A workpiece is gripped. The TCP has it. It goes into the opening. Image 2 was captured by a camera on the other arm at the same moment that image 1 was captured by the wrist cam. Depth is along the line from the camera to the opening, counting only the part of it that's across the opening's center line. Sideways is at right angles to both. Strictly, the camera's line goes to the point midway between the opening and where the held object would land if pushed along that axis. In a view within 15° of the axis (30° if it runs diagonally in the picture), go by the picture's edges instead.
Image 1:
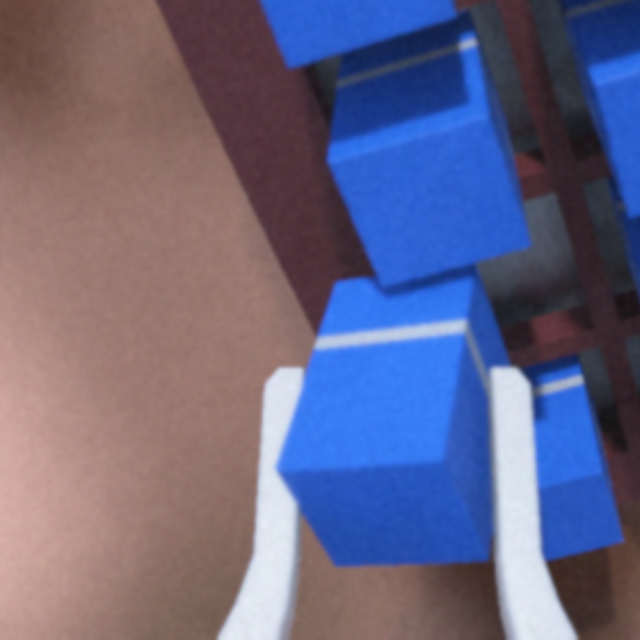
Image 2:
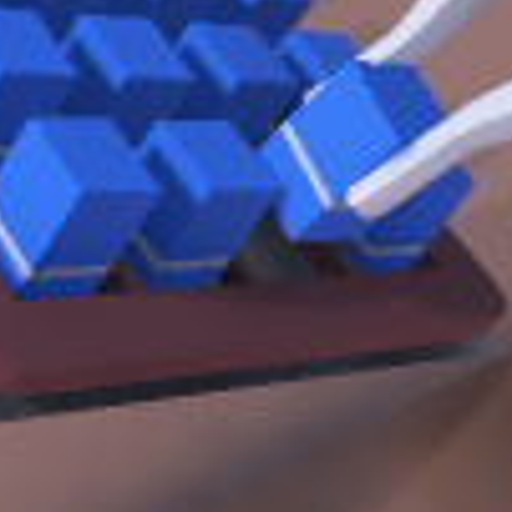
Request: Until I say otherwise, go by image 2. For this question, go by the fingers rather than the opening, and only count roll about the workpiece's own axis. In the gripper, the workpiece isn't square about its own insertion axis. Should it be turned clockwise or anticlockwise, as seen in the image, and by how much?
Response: clockwise, 17.8°
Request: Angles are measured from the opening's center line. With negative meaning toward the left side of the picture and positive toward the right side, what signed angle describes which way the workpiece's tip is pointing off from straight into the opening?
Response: -8.5°
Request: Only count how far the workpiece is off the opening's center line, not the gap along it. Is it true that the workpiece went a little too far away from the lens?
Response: No
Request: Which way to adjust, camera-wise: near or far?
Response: Far.
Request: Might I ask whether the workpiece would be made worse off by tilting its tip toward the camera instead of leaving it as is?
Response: No
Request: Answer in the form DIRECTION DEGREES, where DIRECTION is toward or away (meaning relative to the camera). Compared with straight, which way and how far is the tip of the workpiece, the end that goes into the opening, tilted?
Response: away 5.1
